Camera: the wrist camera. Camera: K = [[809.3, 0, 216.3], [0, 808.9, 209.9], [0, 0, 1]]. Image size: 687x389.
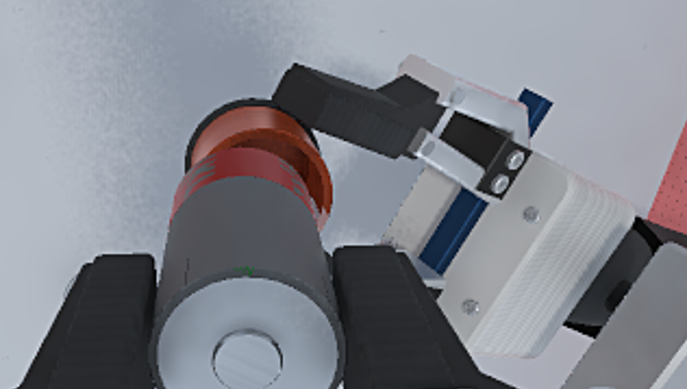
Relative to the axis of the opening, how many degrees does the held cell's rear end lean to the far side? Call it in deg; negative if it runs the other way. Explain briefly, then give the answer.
If it were straight, the held cell would be seen about 19° from end-on
It's seen about 22° from end-on
Its rear end leans 22 - 19 = 3° to the far side, so its leading end points to the near side
Final answer: 3

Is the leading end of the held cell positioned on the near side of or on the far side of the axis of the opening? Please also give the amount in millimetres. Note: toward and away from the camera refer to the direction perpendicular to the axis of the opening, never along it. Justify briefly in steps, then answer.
Leading end at (241, 212), opening at (262, 198)
Gap along the axis ≈ 23.0 mm
Pushed straight in, it lands at (234, 178)
Its miss has a component of 26.1 px to the near side
Scale that way ≈ 4.44 px/mm
Offset = 26.1 / 4.44 = 5.9 mm
Final answer: near side, 5.9 mm

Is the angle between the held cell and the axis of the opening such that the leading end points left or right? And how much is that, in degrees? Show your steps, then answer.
Leading end at (241, 212)
50 mm back along its center line: (247, 358)
If it were straight, that would be at (267, 337)
The difference has a component of 25.0 px left
At about 7.75 px/mm, that's 25.0 / 7.75 = 3.2 mm
Its rear end leans asin(3.2 / 50) = 4° that way, so its leading end points right
Final answer: right, 4 degrees

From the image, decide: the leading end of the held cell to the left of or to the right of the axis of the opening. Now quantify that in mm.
left, 4.7 mm

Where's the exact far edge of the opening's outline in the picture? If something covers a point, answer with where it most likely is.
(276, 254)

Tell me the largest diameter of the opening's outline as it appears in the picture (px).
124 px

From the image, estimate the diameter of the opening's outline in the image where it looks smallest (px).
117 px

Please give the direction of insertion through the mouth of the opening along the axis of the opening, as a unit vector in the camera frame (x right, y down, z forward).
[-0.04, -0.32, 0.95]

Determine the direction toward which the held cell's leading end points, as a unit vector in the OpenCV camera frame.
[0.01, -0.37, 0.93]

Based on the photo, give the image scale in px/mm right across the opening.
4.6
